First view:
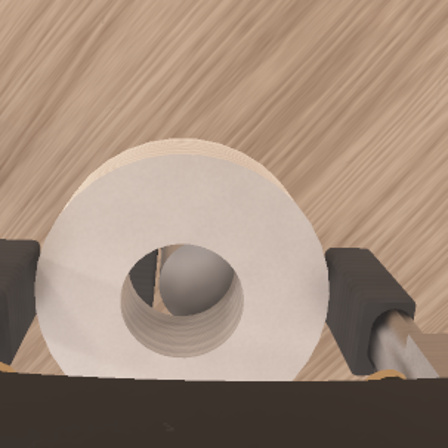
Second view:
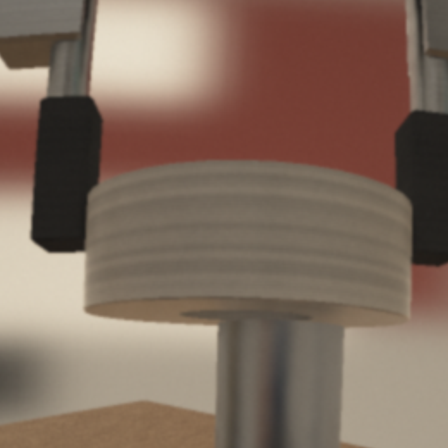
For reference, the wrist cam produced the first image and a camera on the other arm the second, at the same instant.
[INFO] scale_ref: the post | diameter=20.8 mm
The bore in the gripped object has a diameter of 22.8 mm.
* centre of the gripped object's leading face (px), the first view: x=181, y=267
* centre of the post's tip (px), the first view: x=206, y=284
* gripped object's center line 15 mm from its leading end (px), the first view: x=182, y=294
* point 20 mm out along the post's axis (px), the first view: x=210, y=324
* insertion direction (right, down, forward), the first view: [0.03, -0.29, 0.96]
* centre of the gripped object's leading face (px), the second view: x=246, y=316
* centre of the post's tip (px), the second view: x=281, y=325
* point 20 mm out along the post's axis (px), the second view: x=284, y=206
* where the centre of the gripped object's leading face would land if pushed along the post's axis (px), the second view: x=245, y=325
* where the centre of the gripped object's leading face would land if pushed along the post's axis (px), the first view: x=181, y=264

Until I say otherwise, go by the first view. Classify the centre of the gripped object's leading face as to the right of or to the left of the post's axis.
left

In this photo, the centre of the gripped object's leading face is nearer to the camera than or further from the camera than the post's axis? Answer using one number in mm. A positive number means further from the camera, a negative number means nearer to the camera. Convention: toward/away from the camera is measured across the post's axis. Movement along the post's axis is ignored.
-5

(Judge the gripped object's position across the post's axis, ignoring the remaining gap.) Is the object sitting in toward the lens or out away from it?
in
